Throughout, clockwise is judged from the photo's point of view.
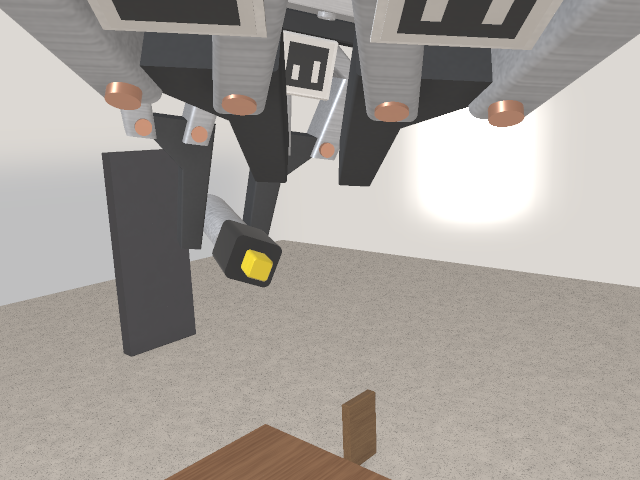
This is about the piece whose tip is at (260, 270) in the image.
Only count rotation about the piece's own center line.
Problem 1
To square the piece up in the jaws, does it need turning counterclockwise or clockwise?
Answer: counterclockwise
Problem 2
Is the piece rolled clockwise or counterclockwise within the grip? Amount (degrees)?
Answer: clockwise, 13°
